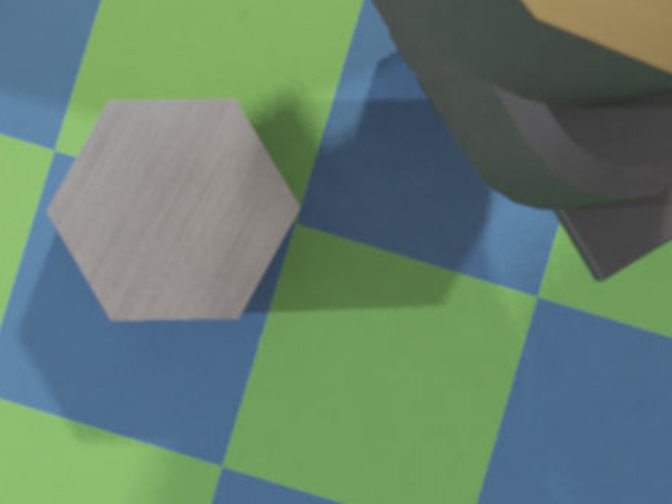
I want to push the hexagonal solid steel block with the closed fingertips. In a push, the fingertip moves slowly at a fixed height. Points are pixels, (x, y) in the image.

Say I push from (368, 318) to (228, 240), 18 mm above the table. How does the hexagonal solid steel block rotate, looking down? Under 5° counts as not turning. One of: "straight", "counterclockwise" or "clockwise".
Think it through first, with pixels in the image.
In the image, it goes mostly left.
The center of mass is at (176, 211).
The push's line passes through the center of mass.
Pushing left, through the center of mass, slides it with almost no turn.
Answer: straight
